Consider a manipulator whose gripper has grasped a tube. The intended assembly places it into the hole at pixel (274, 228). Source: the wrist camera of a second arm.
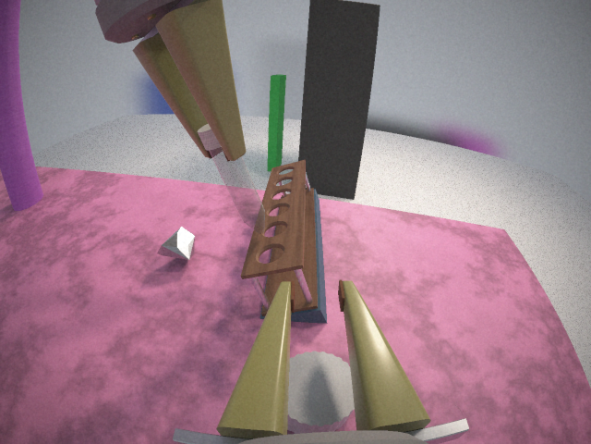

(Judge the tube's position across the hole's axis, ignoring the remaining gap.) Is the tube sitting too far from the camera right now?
No
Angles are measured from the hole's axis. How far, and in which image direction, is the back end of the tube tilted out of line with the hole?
2.1° to the left
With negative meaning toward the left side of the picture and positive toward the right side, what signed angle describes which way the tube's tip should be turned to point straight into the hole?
-2.1°
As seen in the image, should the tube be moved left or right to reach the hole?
Right
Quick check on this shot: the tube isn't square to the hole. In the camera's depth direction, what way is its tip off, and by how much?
Away from the camera, 5.4°
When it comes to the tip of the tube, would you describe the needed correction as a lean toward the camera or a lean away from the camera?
Toward
